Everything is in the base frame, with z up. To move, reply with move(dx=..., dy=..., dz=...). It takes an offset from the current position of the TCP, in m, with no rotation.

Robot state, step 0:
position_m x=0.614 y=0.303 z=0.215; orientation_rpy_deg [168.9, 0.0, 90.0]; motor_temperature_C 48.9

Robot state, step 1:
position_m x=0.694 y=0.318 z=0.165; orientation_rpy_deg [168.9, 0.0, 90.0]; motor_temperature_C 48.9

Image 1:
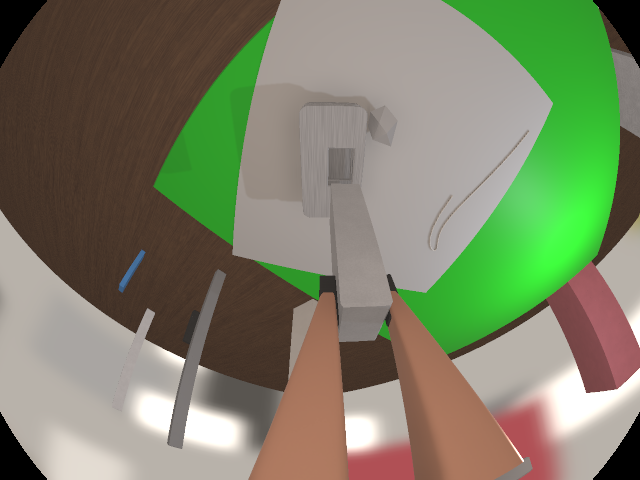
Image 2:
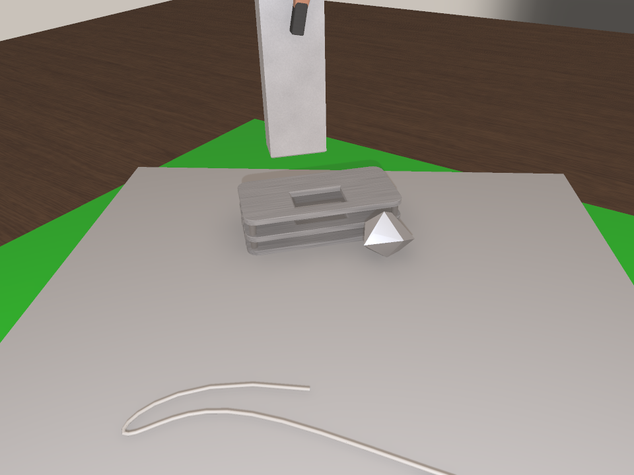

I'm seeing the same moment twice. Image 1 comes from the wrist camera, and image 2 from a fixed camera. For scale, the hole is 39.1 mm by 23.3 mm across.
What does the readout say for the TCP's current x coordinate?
0.694 m
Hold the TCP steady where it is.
move(dx=0.000, dy=0.000, dz=0.000)
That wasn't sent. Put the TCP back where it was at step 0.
move(dx=-0.080, dy=-0.015, dz=0.050)
